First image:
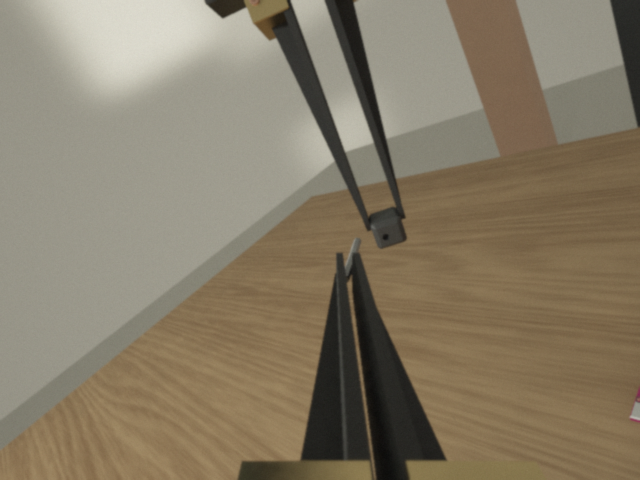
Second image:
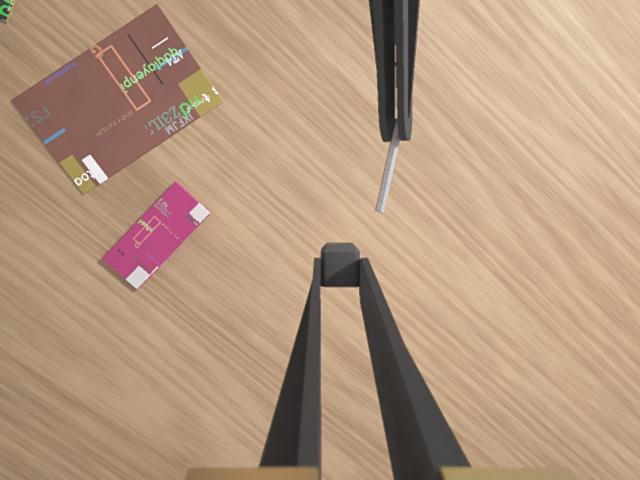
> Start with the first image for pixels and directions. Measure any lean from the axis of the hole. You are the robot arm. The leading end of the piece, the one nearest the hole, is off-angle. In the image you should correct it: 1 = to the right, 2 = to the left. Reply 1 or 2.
2

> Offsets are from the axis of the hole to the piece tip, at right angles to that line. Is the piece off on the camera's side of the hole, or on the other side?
the camera's side

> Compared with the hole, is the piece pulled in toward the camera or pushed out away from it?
Pulled in

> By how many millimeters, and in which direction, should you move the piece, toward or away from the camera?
7.4 mm away from the camera

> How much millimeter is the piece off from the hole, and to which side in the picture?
13.1 mm to the left

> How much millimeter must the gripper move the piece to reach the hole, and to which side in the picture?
13.1 mm to the right
